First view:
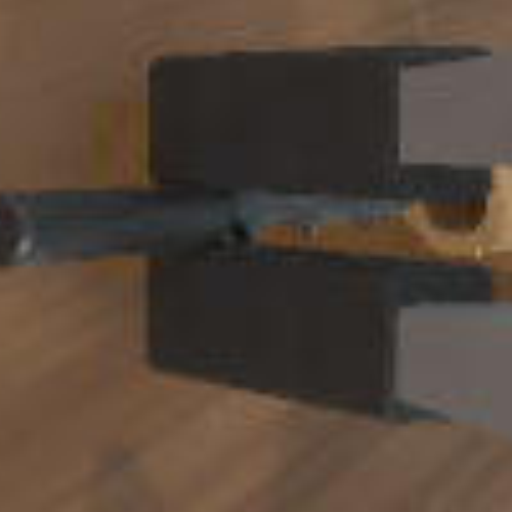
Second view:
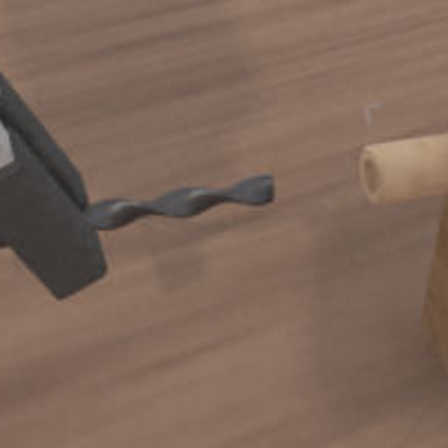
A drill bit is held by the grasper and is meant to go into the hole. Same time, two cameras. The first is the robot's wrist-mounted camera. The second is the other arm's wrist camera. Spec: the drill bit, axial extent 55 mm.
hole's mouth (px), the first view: (455, 206)
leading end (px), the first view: (388, 203)
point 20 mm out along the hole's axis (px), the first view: (356, 213)
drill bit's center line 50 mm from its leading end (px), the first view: (42, 227)
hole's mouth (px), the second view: (370, 175)
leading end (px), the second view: (272, 188)
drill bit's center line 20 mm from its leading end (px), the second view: (124, 212)
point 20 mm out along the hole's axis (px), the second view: (228, 198)
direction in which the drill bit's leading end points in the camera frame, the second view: [0.96, -0.13, 0.25]
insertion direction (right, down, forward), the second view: [0.96, -0.13, 0.25]
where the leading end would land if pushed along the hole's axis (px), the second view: (368, 173)
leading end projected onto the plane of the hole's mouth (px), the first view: (454, 198)
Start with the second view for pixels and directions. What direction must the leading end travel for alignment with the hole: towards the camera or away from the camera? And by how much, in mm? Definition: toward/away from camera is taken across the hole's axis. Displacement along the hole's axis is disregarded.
towards, 0.5 mm
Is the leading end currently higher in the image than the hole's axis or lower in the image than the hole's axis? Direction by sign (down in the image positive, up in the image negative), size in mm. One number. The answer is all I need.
-0.4
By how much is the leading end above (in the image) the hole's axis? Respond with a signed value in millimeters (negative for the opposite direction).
0.4
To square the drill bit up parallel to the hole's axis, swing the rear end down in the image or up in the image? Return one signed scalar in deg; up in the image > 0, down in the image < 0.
0
